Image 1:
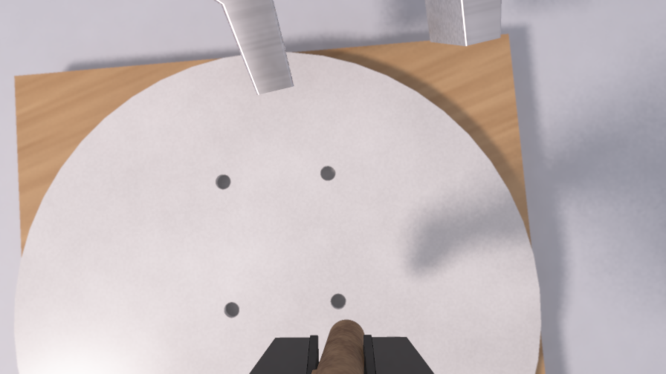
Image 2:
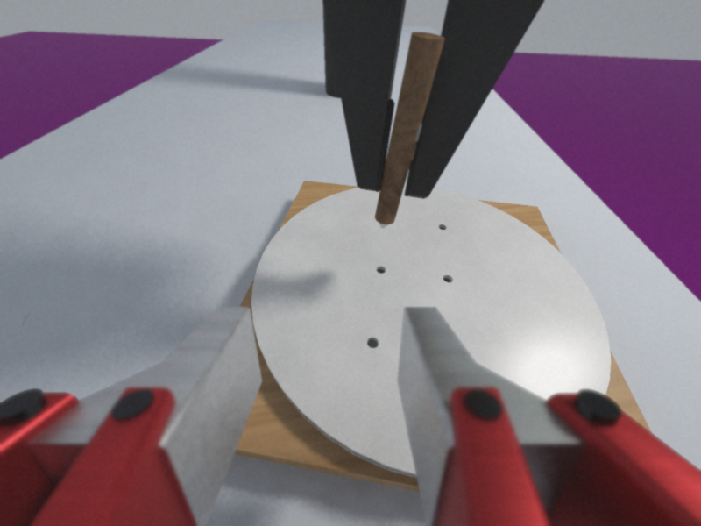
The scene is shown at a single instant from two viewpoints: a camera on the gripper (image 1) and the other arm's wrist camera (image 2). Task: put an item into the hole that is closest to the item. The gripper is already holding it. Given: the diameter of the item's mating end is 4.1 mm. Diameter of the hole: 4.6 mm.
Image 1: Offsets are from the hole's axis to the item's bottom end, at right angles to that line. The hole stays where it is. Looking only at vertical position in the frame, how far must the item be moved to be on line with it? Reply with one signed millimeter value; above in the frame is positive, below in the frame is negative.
+3 mm

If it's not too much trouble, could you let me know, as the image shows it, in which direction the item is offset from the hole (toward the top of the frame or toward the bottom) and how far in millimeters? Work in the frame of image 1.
Toward the bottom of the frame, 3 mm

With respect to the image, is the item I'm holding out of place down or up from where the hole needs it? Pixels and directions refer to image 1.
down

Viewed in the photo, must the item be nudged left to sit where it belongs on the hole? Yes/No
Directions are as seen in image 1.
Yes

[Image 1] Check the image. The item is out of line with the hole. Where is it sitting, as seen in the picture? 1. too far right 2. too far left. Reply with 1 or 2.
1

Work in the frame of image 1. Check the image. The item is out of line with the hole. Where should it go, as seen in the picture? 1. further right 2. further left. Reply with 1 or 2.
2

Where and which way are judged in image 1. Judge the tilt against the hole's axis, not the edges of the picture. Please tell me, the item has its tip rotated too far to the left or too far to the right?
Too far to the right.

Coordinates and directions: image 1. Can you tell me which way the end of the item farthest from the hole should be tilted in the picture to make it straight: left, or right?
Right
